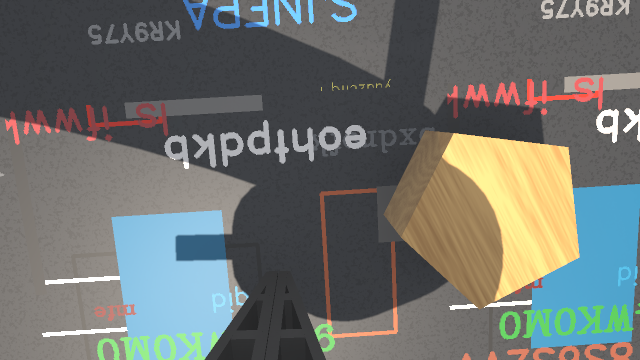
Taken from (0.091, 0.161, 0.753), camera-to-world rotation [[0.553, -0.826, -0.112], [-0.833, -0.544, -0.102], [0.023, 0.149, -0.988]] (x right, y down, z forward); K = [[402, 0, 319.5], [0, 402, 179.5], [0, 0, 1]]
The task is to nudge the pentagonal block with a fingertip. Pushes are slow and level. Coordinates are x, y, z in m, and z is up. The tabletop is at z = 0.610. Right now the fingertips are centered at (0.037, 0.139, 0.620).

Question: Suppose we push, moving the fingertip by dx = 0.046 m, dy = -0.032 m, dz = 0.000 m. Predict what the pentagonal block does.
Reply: It slides along with almost no turn.
